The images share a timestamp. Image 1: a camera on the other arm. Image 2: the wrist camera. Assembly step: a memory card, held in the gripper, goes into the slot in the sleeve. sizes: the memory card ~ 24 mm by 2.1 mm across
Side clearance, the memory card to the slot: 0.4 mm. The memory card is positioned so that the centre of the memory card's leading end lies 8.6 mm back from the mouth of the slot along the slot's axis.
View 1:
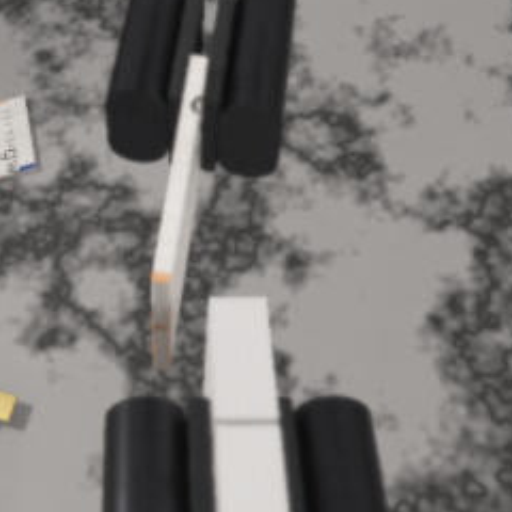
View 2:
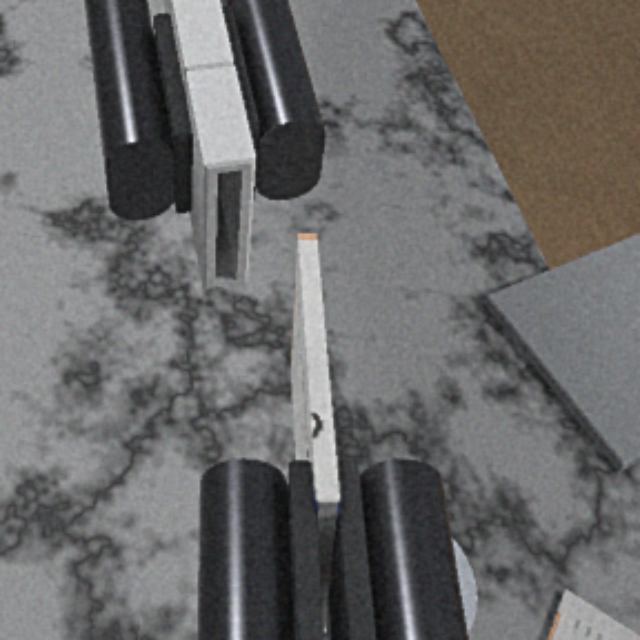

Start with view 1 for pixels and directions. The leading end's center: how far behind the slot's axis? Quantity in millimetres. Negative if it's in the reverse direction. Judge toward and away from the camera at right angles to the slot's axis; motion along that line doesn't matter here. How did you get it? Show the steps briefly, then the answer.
View 1: leading end at (160, 328), slot at (231, 373)
View 2: leading end at (302, 301), slot at (227, 229)
Let g be the gap along the axis, d the offset away from view 1's camera, and s the offset to the right in view 1
s ≈ -7.8 mm
In view 1 it looks 5.3 mm out along the axis: 0.84 g - 0.55 d - 0.02 s = 5.3
In view 2 it looks 9.9 mm out along the axis: 0.86 g + 0.5 d - 0.09 s = 9.9
Solving: g = 8.5 mm, d = 3.7 mm
=> 3.7
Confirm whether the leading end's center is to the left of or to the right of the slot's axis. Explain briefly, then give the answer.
Leading end at (160, 328), slot at (231, 373)
Gap along the axis ≈ 8.6 mm
Pushed straight in, it lands at (161, 394)
Its miss has a component of 70.0 px to the left
Scale that way ≈ 8.93 px/mm
Offset = 70.0 / 8.93 = 7.8 mm
=> Left
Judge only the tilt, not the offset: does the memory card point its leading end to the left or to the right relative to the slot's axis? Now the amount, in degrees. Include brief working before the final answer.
Leading end at (160, 328)
30 mm back along its center line: (195, 120)
If it were straight, that would be at (158, 144)
The difference has a component of 38.7 px to the right
At about 7.21 px/mm, that's 38.7 / 7.21 = 5.4 mm
Its tail end leans asin(5.4 / 30) = 10° that way, so its leading end points to the left
=> Left, 10 deg
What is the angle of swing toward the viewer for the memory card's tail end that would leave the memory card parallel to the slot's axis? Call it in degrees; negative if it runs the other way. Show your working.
Leading end at (160, 328)
30 mm back along its center line: (195, 120)
If it were straight, that would be at (158, 144)
The difference has a component of 27.6 px toward the viewer
At about 5.12 px/mm, that's 27.6 / 5.12 = 5.4 mm
Its tail end leans asin(5.4 / 30) = 10° that way, so its leading end points away from the viewer
=> -10
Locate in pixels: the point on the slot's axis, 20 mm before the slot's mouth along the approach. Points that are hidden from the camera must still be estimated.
(221, 230)
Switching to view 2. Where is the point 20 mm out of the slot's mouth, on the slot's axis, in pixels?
(259, 389)
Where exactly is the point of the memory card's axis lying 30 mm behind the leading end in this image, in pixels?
(320, 550)
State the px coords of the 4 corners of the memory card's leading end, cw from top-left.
(297, 232), (316, 232), (307, 365), (290, 365)
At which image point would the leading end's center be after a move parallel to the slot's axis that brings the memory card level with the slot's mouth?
(287, 238)
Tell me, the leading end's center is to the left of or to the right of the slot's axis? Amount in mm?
Right, 6.9 mm
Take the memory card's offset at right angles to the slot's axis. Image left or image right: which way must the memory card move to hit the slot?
Image left
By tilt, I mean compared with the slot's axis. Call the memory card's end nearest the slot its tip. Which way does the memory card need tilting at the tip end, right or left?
Left
